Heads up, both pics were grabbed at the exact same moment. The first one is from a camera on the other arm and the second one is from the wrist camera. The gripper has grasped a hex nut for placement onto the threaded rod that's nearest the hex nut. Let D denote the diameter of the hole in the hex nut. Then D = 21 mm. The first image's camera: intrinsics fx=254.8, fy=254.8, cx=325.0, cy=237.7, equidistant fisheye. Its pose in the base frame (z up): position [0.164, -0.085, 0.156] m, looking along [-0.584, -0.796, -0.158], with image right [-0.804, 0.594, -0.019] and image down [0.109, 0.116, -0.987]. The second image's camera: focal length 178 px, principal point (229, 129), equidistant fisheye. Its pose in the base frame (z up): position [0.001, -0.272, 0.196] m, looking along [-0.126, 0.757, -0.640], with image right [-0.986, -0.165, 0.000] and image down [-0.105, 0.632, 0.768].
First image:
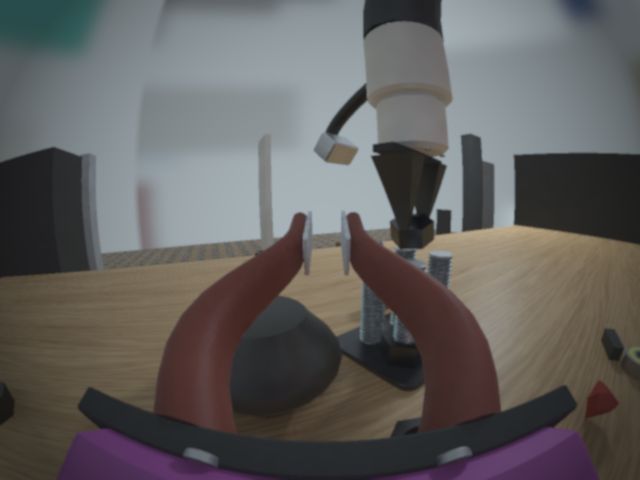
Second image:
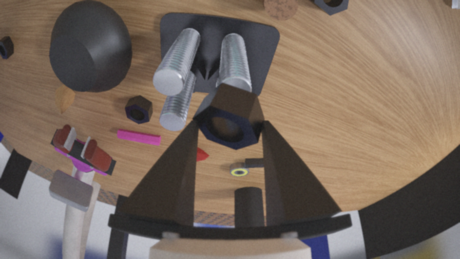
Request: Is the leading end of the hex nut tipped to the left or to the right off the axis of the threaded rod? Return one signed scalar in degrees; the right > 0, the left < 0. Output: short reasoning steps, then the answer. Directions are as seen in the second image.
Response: Leading end at (234, 107)
10 mm back along its center line: (228, 120)
If it were straight, that would be at (234, 120)
The difference has a component of 6.0 px to the left
At about 1.87 px/mm, that's 6.0 / 1.87 = 3.2 mm
Its back end leans asin(3.2 / 10) = 19° that way, so its leading end points to the right
=> 19
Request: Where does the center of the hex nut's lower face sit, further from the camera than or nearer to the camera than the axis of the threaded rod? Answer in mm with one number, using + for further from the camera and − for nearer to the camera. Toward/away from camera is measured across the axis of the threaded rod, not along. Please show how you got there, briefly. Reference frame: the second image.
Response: The second image: leading end at (234, 107), threaded rod at (235, 90)
The first image: leading end at (412, 239), threaded rod at (405, 247)
Let g be the gap along the axis, d the offset away from the second image's camera, and s the offset to the right in the second image
s ≈ -0.6 mm
In the second image it looks 9.4 mm out along the axis: 0.61 g + 0.79 d = 9.4
In the first image it looks 6.6 mm out along the axis: 0.98 g - 0.08 d + 0.17 s = 6.6
Solving: g = 7.3 mm, d = 6.2 mm
=> 6.2
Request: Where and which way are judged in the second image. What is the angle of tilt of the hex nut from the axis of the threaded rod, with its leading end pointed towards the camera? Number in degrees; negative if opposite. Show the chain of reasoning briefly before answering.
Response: Leading end at (234, 107)
10 mm back along its center line: (228, 120)
If it were straight, that would be at (234, 120)
The difference has a component of 0.9 px further from the camera
At about 1.27 px/mm, that's 0.9 / 1.27 = 0.7 mm
Its back end leans asin(0.7 / 10) = 4° that way, so its leading end points nearer to the camera
=> 4
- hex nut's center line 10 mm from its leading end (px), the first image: (412, 228)
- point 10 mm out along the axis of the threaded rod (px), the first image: (406, 235)
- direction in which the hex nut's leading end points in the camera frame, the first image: [0.18, 0.88, 0.43]
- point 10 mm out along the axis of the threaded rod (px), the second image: (235, 102)
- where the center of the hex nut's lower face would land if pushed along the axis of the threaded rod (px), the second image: (234, 99)
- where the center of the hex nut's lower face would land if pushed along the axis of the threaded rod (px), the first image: (412, 248)
